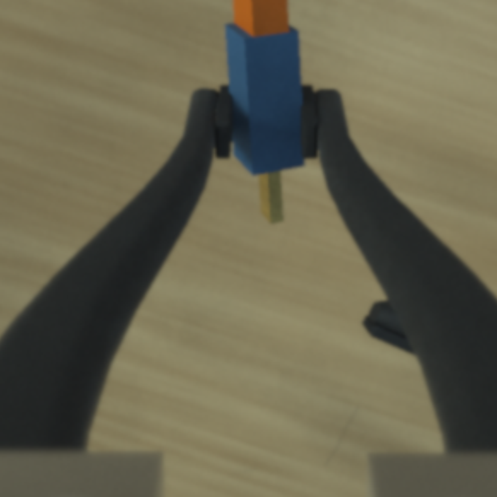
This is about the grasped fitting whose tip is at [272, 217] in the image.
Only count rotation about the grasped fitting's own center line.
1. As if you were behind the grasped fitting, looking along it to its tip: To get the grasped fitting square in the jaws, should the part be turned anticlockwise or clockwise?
Clockwise
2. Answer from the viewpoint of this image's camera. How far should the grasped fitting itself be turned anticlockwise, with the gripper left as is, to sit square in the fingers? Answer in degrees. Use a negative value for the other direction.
-19
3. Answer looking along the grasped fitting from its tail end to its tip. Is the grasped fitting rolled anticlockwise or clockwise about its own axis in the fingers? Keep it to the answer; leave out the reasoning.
Anticlockwise
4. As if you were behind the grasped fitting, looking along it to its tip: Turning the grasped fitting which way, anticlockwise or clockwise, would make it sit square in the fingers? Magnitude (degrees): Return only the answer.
Clockwise, 19°
